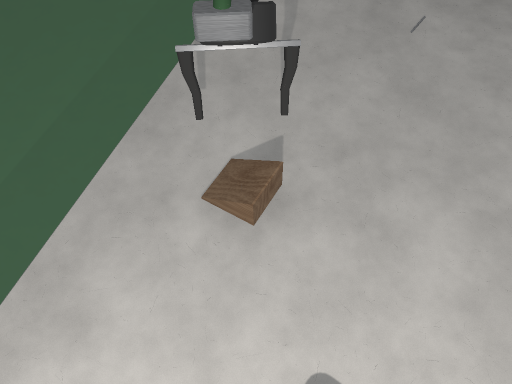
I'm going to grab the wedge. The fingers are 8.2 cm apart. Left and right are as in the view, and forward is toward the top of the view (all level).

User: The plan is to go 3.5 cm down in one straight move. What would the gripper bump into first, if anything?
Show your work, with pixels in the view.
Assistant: Path of the gripper's tip: (242, 116) to (243, 137)
Height above the table: 5.1 cm to 1.6 cm
Nothing is in the way.
Answer: Nothing
